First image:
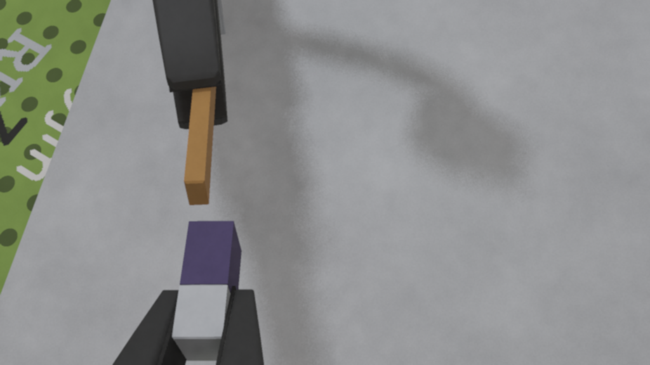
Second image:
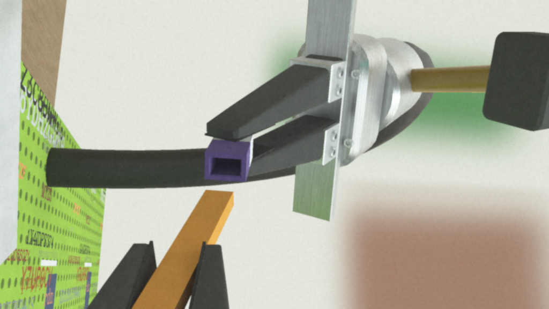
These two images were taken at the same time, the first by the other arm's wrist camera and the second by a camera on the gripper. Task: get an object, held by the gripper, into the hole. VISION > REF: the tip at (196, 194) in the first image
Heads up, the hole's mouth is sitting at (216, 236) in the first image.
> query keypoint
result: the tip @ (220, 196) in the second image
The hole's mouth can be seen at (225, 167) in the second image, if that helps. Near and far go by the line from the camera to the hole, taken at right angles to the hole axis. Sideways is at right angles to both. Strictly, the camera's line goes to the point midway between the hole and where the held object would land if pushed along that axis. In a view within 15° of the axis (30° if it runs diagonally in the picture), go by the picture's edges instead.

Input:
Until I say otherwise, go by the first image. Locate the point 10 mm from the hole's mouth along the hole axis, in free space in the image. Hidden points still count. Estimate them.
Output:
(221, 196)
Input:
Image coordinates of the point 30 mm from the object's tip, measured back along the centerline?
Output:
(203, 101)
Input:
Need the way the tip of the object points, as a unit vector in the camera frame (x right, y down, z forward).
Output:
[0.08, 0.76, -0.64]
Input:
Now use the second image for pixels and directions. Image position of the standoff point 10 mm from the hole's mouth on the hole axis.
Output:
(220, 178)
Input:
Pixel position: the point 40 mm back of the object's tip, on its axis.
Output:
(174, 280)
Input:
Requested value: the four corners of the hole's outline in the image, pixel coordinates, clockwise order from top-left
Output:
(210, 157), (240, 159), (240, 176), (210, 174)
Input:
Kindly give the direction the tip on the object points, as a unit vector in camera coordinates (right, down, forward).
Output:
[0.15, -0.38, 0.91]
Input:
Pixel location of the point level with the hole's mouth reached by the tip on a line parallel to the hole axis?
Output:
(225, 183)
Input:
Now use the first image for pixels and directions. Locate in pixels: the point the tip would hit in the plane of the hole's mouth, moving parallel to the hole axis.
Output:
(190, 236)
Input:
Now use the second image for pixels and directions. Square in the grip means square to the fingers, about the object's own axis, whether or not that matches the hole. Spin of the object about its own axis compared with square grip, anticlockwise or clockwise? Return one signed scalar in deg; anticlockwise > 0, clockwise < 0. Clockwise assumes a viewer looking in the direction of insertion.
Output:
0
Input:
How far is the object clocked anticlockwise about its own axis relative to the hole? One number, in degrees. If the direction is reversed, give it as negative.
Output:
3
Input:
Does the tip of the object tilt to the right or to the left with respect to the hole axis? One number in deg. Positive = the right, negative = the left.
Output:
4
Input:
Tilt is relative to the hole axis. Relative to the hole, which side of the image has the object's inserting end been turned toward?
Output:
Right
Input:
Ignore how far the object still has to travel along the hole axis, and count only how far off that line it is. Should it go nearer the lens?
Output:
Yes
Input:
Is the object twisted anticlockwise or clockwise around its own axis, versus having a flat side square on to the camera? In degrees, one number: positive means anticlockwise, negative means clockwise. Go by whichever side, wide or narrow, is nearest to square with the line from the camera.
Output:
27
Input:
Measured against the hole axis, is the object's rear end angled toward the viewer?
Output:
No
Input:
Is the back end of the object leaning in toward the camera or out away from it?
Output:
away
